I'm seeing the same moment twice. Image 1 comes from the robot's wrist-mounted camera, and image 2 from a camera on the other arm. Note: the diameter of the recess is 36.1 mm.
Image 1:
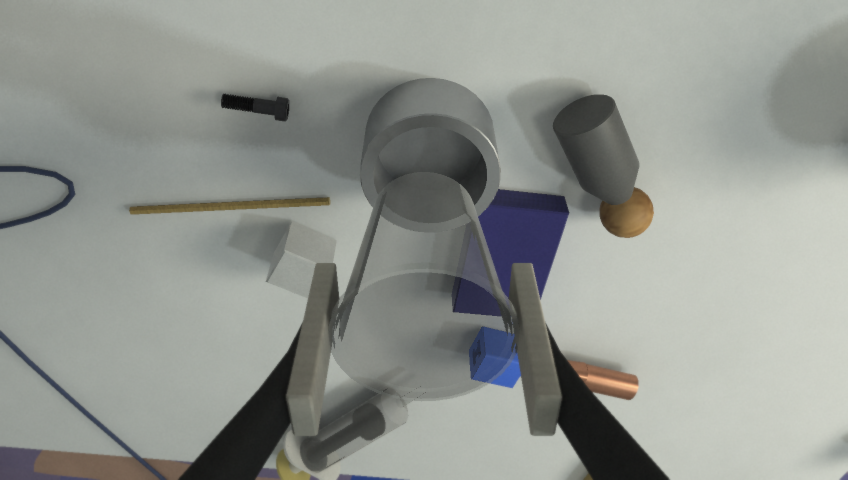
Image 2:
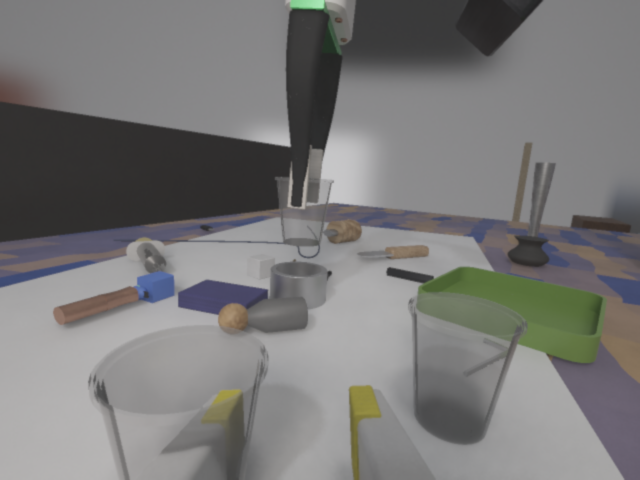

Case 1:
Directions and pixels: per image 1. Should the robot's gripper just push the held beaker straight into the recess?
Yes. It's lined up and straight, so slide it straight in.
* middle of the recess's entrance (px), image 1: x=430, y=177
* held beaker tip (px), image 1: x=423, y=214
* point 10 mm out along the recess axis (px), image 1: x=430, y=195
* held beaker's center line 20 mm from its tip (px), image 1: x=423, y=259
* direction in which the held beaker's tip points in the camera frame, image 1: [0.00, -0.62, 0.78]
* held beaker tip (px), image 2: x=301, y=242
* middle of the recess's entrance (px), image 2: x=299, y=268
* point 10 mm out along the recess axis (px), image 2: x=299, y=256
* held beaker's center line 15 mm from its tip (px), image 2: x=302, y=223
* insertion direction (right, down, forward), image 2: [-0.06, 0.98, 0.20]
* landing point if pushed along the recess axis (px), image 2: x=300, y=268
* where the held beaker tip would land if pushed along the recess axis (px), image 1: x=423, y=175
